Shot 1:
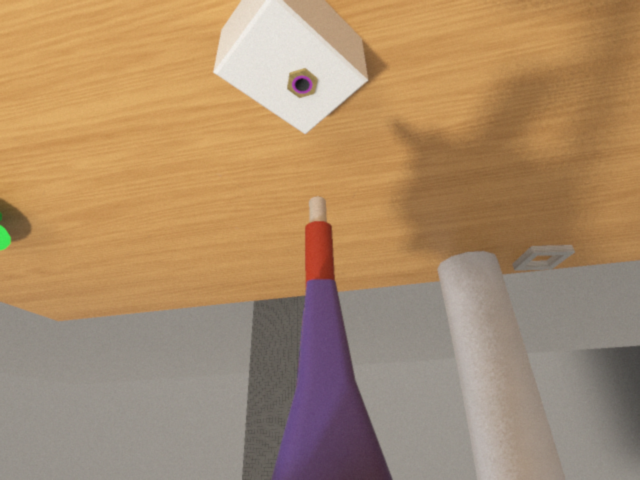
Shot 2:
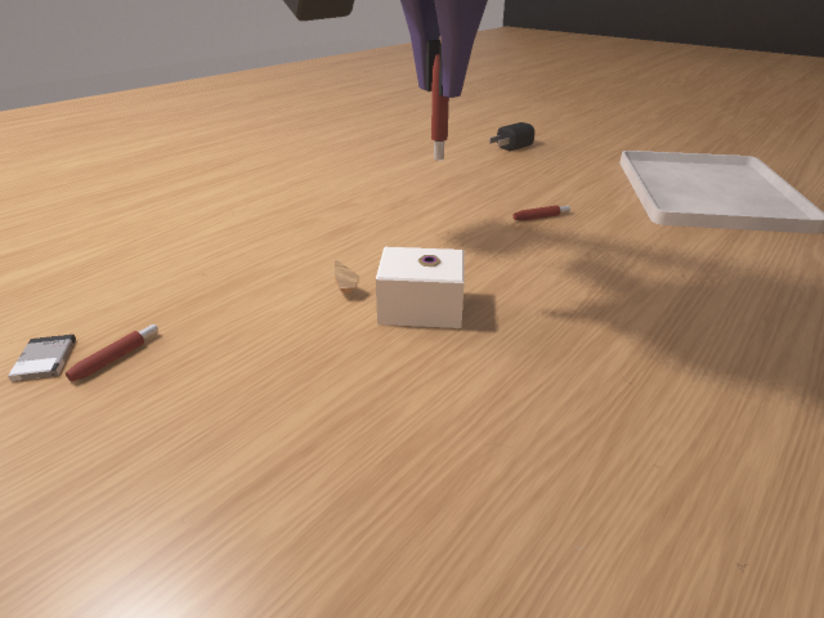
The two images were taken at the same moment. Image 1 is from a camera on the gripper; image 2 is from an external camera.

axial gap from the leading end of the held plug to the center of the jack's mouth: 58.1 mm
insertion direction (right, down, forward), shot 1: [-0.03, -0.87, 0.50]
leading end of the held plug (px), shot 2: (438, 159)
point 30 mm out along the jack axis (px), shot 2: (430, 211)
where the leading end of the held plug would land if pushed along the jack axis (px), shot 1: (313, 85)
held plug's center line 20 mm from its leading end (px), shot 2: (439, 120)
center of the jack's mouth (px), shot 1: (302, 84)
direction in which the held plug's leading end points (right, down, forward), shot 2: [-0.01, 0.84, 0.55]
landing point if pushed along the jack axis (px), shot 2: (436, 257)
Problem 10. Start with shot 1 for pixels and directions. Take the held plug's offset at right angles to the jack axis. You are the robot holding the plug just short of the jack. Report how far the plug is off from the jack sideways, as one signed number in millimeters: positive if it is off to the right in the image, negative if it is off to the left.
+4.7 mm
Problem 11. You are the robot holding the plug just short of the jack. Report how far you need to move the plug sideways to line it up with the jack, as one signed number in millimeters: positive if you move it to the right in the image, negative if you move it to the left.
-4.7 mm
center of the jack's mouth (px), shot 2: (429, 259)
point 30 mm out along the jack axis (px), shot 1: (302, 137)
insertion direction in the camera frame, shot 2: [-0.01, 0.84, 0.55]
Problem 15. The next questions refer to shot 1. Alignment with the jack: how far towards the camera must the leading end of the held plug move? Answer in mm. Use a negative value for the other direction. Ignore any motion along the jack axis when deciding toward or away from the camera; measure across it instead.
0.4
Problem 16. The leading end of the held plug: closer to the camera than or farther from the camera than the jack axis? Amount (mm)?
0.4 mm farther
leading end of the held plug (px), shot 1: (317, 199)
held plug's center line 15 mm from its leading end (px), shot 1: (318, 239)
